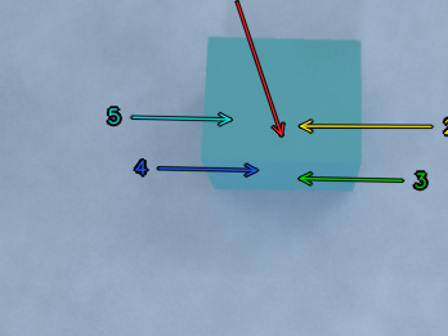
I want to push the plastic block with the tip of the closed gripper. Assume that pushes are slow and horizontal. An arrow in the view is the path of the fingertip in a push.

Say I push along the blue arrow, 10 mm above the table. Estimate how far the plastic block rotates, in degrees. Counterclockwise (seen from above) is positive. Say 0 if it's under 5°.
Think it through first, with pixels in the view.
The push goes from (158, 168) to (256, 170).
In the view, it goes mostly right.
The center of mass is at (284, 118). Projected to the push's height, it's at (284, 125).
The push's line passes below the center of mass.
Pushing right, below the center of mass, turns it counterclockwise.
Answer: 29
